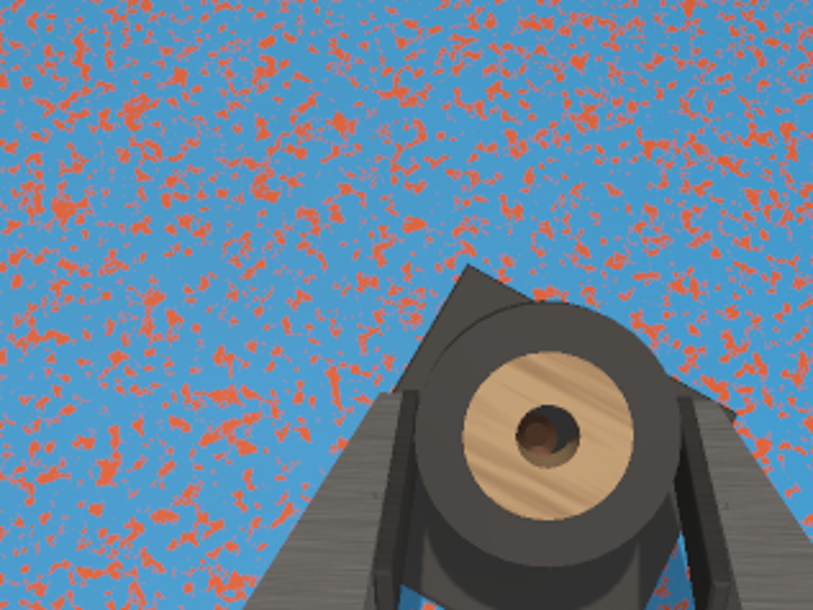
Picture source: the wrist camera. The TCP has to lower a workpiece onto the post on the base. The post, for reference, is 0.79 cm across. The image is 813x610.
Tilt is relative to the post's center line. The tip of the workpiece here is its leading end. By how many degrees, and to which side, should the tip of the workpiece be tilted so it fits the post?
7° to the left
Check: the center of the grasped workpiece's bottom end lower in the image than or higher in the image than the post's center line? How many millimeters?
0 mm
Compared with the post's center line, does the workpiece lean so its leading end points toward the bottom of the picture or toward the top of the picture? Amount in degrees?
20 degrees up
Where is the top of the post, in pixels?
(536, 434)
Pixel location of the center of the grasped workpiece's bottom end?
(543, 425)
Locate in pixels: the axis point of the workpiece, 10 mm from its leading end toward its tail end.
(547, 436)
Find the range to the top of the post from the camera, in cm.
17.8 cm
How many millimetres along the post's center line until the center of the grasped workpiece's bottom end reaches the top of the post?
Hard to tell when looking along the axis: about 0 to 13 mm. A side view would help.
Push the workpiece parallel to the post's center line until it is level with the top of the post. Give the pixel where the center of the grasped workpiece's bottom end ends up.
(535, 433)
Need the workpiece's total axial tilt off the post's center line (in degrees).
22
